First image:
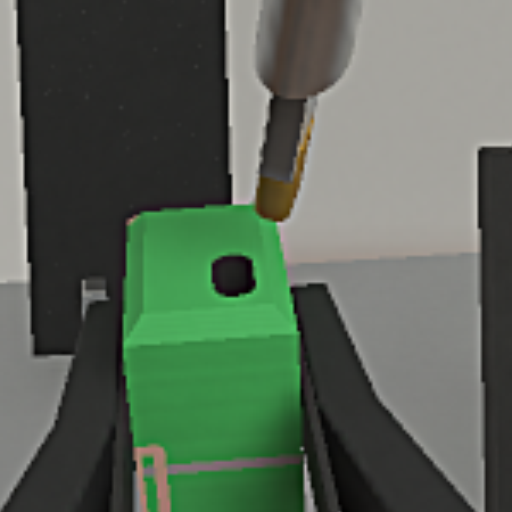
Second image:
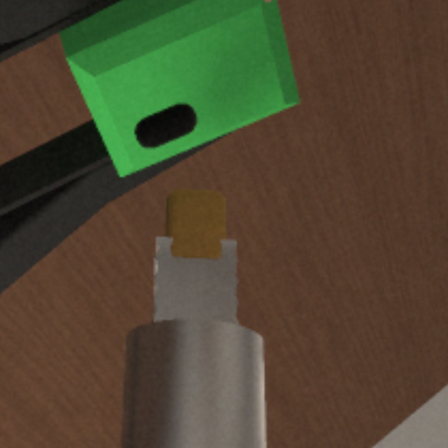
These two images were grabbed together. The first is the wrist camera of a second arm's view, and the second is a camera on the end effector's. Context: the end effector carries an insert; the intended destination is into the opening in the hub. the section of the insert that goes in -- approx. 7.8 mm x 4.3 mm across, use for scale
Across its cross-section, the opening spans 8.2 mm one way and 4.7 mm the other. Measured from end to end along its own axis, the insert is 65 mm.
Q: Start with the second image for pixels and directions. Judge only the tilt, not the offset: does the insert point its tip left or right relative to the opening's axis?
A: Right
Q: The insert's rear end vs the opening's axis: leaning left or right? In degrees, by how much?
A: Left, 16 degrees
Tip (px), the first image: (276, 197)
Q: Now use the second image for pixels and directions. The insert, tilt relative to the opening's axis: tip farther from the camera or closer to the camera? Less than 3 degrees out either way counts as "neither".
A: Closer
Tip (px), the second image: (196, 200)
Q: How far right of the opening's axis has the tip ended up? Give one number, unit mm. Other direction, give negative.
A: 0.4
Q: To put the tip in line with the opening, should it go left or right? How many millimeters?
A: Left, 0.4 mm
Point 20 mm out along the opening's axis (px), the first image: (222, 119)
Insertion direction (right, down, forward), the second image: [-0.21, -0.77, 0.60]
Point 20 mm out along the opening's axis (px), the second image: (200, 219)
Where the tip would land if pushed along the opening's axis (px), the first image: (280, 269)
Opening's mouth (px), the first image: (233, 274)
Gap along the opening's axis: 9.6 mm
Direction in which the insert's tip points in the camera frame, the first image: [-0.08, 0.77, 0.63]
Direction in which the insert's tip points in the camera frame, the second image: [0.02, -0.91, 0.42]
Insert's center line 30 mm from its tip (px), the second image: (194, 402)
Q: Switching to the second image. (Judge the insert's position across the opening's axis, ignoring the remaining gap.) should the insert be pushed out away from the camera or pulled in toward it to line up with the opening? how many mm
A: pulled in toward the camera, 5.5 mm
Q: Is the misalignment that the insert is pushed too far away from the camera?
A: Yes
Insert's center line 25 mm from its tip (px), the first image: (309, 20)
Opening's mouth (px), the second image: (166, 126)
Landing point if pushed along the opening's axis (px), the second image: (180, 157)
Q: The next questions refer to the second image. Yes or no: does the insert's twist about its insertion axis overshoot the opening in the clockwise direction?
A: Yes
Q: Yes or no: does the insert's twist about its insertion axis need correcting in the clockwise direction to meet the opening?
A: No
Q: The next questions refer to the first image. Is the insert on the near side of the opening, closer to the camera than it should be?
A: No
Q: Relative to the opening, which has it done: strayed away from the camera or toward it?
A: away
